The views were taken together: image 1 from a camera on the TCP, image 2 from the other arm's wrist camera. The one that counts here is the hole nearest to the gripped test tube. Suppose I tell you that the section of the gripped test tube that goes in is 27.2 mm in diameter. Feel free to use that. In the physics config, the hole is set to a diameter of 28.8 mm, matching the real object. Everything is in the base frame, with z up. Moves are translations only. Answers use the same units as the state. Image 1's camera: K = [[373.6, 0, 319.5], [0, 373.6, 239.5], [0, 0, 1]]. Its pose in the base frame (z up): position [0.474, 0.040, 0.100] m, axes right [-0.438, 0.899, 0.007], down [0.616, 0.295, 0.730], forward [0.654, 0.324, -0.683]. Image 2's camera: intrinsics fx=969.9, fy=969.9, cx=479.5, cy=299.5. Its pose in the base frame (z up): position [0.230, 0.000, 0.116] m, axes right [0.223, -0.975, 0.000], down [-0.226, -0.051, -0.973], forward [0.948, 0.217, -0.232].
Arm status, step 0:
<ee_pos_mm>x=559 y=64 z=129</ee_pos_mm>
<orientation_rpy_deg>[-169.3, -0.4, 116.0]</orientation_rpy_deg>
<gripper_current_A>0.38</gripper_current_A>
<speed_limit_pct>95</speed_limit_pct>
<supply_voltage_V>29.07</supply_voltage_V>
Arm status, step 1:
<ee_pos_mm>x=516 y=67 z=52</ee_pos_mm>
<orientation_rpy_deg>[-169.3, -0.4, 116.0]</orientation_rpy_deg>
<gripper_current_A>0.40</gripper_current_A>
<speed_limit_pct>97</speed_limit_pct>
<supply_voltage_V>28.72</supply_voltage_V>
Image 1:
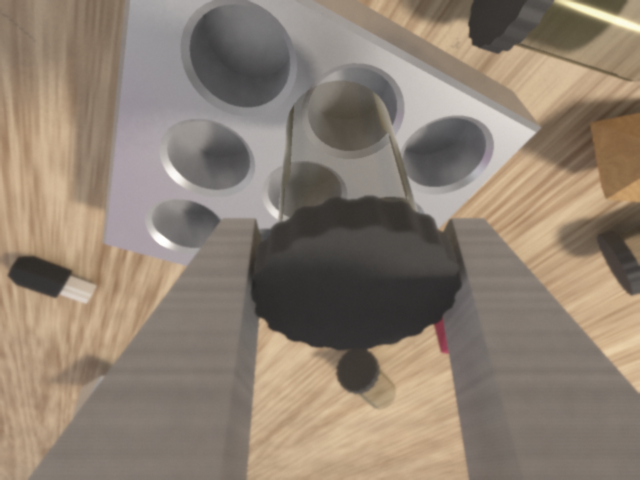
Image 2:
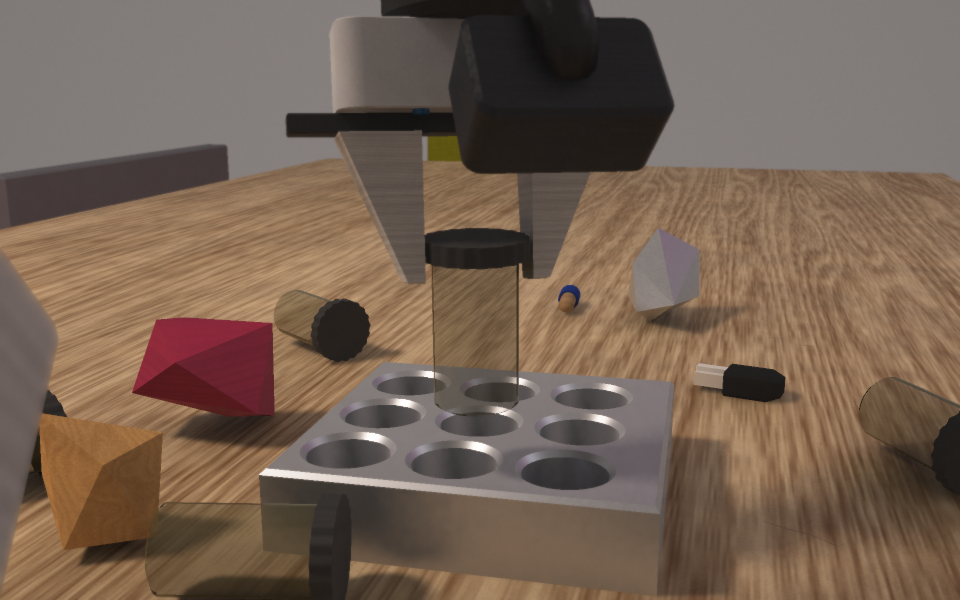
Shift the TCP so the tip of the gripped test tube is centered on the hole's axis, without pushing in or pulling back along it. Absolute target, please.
x=520 y=76 z=52
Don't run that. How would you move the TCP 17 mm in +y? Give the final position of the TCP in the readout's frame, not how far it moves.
x=516 y=84 z=52
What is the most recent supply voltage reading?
28.72 V
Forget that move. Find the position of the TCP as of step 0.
x=559 y=64 z=129
